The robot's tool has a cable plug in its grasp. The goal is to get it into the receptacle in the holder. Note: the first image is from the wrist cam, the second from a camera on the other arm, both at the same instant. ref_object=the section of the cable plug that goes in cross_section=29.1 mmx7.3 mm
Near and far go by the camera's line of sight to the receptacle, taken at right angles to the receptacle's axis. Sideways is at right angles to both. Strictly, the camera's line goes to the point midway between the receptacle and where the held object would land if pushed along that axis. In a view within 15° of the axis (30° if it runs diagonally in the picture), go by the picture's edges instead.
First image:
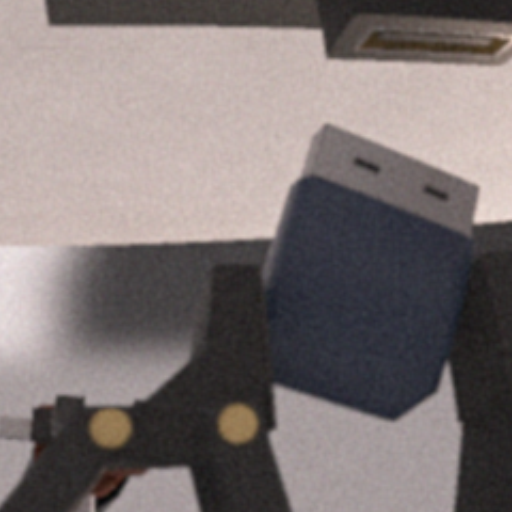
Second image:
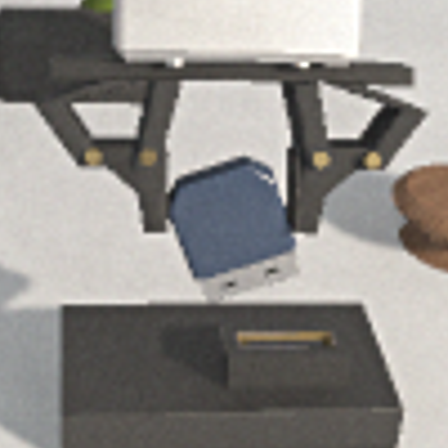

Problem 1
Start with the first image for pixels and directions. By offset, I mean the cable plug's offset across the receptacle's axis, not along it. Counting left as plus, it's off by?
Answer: 10.5 mm

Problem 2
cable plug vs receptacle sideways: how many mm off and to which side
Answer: 10.5 mm, left

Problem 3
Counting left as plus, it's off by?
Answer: 10.5 mm

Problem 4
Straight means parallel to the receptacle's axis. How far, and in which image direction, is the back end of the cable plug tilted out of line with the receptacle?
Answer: 18° to the left

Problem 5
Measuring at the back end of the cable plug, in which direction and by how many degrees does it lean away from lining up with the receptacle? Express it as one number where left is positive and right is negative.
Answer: +18°

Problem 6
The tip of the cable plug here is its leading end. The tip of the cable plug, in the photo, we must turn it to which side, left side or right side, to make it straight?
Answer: left
